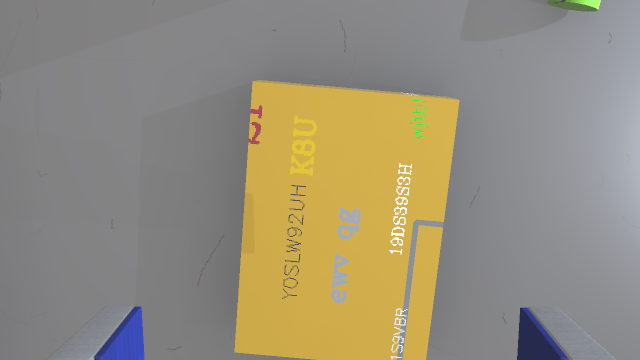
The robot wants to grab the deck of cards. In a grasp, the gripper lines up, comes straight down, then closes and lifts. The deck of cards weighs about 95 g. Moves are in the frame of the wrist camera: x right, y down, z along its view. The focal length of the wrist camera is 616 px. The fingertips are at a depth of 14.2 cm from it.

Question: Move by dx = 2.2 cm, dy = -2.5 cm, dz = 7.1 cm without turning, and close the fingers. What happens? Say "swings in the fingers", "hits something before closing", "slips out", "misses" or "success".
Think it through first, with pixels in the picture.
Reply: Open fingertips: [267, 217] and [516, 217]
Their height above the table: 1.1 cm
Way in: a finger hits the deck of cards at [265, 248].
Answer: hits something before closing

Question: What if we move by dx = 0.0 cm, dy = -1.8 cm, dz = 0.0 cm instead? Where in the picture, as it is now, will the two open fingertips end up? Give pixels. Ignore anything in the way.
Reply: [144, 266] and [517, 267]

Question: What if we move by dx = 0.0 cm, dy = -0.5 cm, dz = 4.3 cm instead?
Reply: [184, 289] and [471, 289]

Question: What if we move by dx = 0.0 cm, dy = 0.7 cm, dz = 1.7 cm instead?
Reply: [163, 352] and [495, 354]

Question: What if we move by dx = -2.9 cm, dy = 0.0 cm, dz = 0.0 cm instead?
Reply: [18, 344] and [390, 346]
